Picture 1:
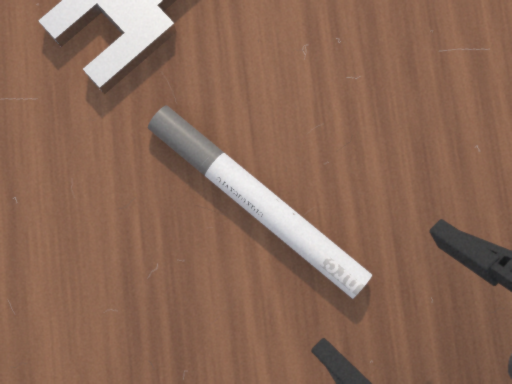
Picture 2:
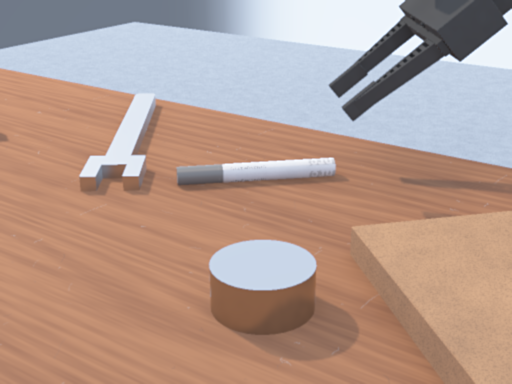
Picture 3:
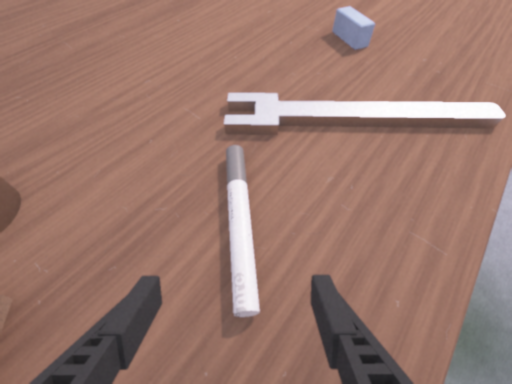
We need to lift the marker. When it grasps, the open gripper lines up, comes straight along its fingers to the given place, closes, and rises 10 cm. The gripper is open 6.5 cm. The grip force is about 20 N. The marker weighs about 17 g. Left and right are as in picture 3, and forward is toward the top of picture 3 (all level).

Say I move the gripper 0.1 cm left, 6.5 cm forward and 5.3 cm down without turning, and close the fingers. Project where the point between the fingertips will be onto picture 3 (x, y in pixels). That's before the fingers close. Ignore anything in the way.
(242, 222)

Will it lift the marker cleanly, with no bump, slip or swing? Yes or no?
Yes

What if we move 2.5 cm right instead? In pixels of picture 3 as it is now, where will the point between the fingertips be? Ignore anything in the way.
(293, 289)

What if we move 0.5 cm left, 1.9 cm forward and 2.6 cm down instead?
(231, 269)
